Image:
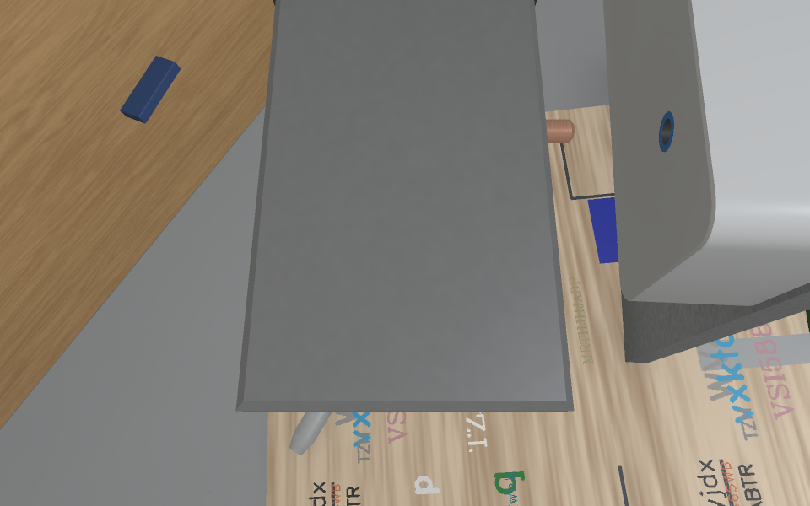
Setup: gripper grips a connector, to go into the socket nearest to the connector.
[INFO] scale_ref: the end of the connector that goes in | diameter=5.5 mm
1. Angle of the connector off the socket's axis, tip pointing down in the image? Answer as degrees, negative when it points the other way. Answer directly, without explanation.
-0.3

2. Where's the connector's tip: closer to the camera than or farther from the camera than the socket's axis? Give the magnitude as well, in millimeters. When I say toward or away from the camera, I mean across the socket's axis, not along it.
0.0 mm

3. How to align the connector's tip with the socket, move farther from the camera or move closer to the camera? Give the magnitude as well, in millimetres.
0.0 mm

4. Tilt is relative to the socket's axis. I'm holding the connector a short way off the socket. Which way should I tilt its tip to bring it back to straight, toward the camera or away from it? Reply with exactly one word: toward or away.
toward

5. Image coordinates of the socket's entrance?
[666, 131]

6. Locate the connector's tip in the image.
[571, 131]

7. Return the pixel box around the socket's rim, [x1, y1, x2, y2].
[661, 118, 671, 144]

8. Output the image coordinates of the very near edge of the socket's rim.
[671, 131]

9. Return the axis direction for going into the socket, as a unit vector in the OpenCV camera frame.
[0.99, 0.03, -0.12]

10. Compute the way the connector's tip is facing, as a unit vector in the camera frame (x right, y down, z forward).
[1.00, 0.00, 0.00]

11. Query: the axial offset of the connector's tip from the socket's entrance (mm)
21.2 mm

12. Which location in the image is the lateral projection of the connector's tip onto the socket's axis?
[571, 131]

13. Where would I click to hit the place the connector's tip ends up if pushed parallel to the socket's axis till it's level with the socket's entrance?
[666, 132]

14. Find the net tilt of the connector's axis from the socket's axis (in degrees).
7.2°
